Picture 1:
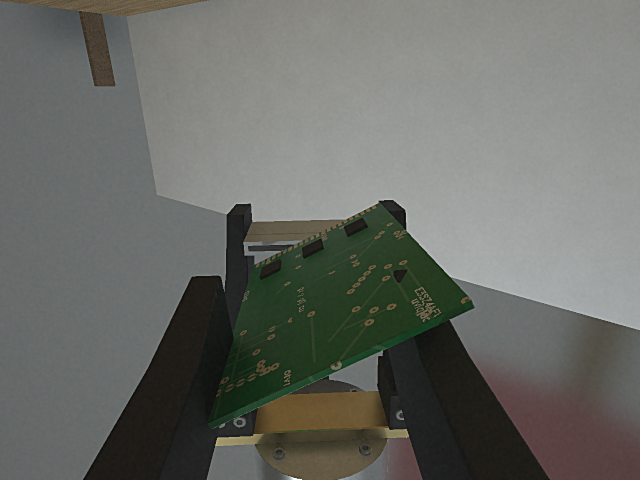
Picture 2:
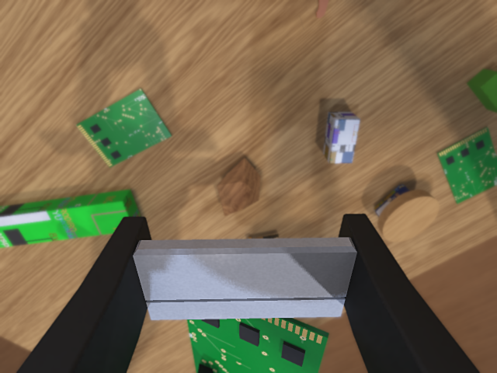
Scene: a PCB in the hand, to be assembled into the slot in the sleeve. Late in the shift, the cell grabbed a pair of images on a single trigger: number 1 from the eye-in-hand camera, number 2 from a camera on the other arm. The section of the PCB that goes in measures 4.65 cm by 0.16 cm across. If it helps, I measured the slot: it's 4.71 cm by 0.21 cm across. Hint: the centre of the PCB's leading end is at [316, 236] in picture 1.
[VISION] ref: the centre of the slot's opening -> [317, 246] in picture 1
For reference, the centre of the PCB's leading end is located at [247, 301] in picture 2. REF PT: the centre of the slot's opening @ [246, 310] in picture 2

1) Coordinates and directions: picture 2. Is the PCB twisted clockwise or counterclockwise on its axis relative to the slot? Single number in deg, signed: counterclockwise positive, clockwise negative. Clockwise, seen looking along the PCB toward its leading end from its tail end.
26
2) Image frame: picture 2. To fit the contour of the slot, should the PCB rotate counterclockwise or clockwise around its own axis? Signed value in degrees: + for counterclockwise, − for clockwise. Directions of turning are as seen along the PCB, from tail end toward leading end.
-26
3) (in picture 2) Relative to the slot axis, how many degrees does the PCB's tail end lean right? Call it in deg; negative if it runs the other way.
-1
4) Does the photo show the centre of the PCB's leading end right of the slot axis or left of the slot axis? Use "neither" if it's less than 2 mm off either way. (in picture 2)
neither
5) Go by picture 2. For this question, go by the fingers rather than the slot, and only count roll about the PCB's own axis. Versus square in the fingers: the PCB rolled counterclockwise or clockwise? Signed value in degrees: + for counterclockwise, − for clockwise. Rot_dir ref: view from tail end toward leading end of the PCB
26
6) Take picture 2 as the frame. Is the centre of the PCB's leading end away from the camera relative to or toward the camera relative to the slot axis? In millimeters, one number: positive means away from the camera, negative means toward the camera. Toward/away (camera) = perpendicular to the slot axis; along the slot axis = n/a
4.7
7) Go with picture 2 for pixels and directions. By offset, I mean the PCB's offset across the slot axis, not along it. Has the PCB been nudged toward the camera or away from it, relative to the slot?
Away from it
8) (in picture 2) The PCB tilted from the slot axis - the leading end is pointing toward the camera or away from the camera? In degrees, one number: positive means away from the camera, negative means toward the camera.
-2
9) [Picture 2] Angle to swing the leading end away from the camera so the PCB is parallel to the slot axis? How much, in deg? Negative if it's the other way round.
2
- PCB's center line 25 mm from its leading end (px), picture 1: [320, 264]
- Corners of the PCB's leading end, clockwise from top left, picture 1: [254, 264], [378, 202], [380, 207], [256, 268]
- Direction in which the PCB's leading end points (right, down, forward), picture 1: [-0.05, -0.31, 0.95]
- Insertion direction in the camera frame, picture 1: [-0.04, -0.34, 0.94]
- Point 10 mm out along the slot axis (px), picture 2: [246, 332]
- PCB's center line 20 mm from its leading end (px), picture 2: [247, 340]
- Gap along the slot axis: 2.6 mm
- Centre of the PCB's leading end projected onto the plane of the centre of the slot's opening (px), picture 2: [247, 295]
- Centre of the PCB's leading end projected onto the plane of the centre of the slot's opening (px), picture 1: [316, 233]
